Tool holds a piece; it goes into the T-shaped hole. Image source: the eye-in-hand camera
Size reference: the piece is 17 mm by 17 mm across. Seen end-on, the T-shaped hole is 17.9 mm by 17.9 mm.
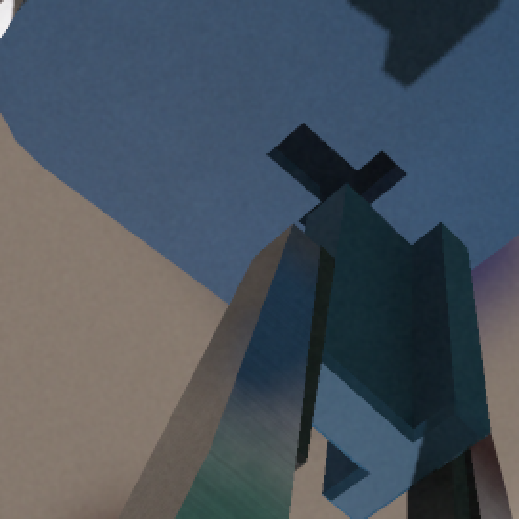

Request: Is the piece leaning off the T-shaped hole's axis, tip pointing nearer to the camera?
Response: No
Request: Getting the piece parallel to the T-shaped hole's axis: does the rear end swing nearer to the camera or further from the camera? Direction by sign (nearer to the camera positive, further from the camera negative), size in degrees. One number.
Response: -8
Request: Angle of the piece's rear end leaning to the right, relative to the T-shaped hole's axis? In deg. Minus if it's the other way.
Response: -7
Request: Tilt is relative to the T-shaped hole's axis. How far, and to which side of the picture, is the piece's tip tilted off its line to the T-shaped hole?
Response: 7° to the right
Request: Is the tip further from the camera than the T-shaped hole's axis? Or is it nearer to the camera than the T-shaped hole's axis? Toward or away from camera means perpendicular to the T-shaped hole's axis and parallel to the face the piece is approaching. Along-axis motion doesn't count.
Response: Nearer
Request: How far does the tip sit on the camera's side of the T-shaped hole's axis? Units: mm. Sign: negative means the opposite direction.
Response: 5
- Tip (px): (373, 241)
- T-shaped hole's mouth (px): (325, 174)
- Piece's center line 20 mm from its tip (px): (368, 325)
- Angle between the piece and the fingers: 0°
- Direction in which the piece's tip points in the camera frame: [0.05, -0.43, 0.90]
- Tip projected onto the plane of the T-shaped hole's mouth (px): (357, 144)
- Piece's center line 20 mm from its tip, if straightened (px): (391, 344)
